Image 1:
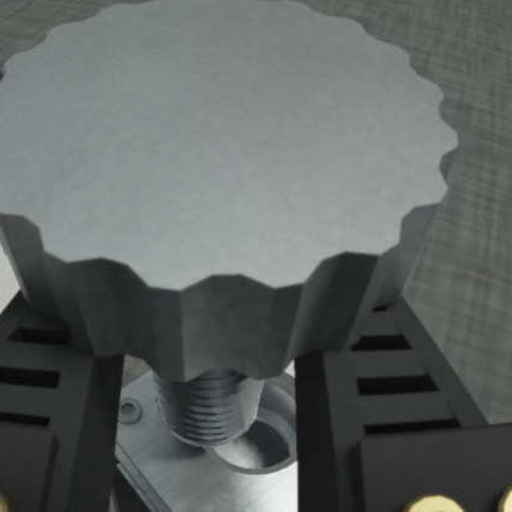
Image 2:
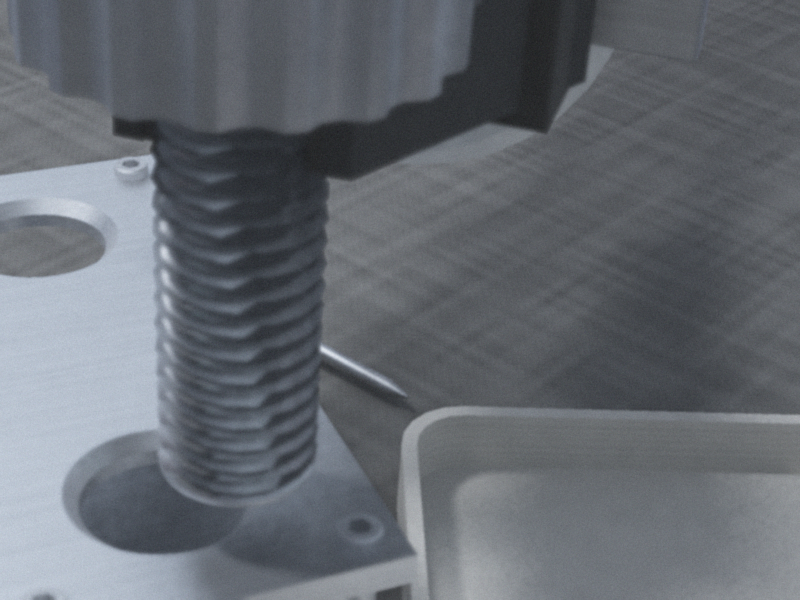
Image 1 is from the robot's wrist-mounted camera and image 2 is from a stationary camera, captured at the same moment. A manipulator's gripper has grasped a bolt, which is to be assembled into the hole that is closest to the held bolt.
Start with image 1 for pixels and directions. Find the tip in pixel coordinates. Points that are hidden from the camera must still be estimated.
(207, 402)

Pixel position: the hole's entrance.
(255, 417)

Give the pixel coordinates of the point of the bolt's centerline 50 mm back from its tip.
(211, 230)

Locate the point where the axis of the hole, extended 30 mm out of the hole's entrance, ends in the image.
(272, 345)

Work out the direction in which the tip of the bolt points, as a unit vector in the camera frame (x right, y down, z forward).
[0.06, 0.70, 0.71]

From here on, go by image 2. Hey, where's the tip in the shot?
(237, 460)

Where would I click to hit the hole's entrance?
(163, 488)

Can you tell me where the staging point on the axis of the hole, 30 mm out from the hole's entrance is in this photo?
(158, 288)

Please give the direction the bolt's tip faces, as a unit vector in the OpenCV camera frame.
[-0.06, 0.85, 0.53]

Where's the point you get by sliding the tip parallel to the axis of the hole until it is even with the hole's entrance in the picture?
(237, 506)

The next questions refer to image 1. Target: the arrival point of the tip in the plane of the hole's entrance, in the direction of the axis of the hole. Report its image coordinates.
(206, 416)

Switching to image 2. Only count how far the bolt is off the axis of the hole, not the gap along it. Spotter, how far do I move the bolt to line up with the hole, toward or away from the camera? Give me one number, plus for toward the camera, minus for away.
-3.9 mm

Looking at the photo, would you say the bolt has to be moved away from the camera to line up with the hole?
Yes
